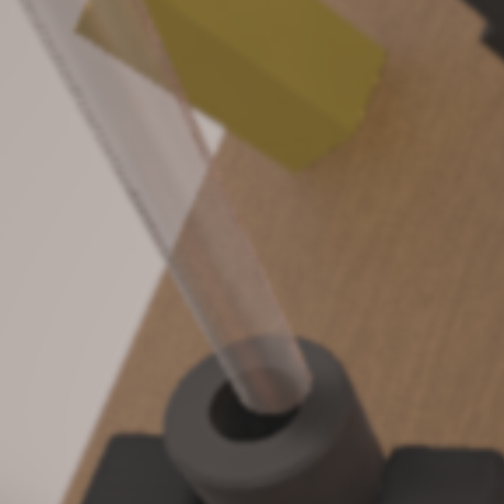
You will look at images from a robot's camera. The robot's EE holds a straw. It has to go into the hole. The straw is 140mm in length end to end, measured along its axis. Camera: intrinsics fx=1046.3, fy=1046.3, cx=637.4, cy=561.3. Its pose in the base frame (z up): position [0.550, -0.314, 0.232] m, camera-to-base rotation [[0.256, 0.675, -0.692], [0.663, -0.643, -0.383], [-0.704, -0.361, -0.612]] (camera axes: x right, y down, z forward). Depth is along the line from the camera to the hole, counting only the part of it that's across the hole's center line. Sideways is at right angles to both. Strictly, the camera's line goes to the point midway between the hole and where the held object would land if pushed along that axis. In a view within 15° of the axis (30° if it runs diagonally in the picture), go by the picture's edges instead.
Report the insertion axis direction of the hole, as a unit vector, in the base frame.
[-0.27, -0.61, -0.74]
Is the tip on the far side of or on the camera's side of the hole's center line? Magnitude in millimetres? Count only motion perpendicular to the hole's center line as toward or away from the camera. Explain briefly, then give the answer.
Tip at [275, 384], hole at [255, 404]
Gap along the axis ≈ 2.5 mm
Pushed straight in, it lands at [288, 408]
Its miss has a component of 19.3 px towards the camera
Scale that way ≈ 11.94 px/mm
Offset = 19.3 / 11.94 = 1.6 mm
Answer: camera's side, 1.6 mm
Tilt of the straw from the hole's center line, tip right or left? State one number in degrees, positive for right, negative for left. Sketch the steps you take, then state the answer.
Tip at [275, 384]
20 mm back along its center line: [137, 111]
If it were straight, that would be at [120, 111]
The difference has a component of 15.0 px right
At about 22.57 px/mm, that's 15.0 / 22.57 = 0.7 mm
Its back end leans asin(0.7 / 20) = 2° that way, so its tip points left
Answer: -2
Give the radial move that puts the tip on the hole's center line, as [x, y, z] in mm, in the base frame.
[-1.0, -1.4, 1.5]
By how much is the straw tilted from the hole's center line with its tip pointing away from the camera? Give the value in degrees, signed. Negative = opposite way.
+1
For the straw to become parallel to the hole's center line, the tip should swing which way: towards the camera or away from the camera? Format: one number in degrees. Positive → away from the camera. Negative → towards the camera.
-1
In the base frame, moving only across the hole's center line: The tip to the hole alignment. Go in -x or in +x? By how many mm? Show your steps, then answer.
Move right ≈ -1.7 mm, along [-0.27, 0.79, -0.55]
Move away from the camera ≈ 1.6 mm, along [-0.92, -0.05, 0.38]
x: -1.7 × -0.27 + 1.6 × -0.92 = -1.0 mm
Answer: -x, 1.0 mm
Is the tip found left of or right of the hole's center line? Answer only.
right
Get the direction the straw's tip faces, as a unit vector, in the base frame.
[-0.29, -0.64, -0.72]
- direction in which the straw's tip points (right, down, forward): [0.01, 0.47, 0.88]
